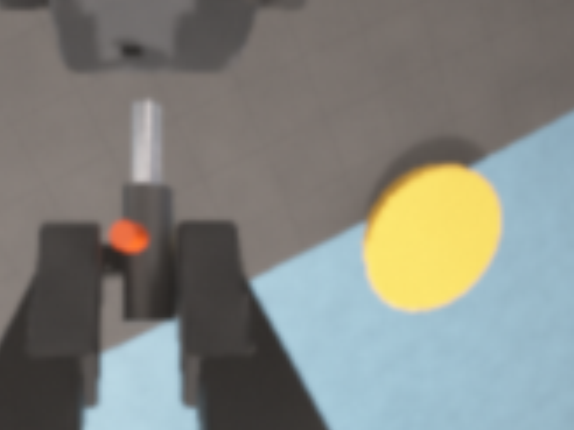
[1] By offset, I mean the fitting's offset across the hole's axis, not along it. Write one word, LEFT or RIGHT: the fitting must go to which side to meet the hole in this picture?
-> LEFT
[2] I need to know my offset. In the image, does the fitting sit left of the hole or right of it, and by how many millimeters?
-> Right of it, 2 mm
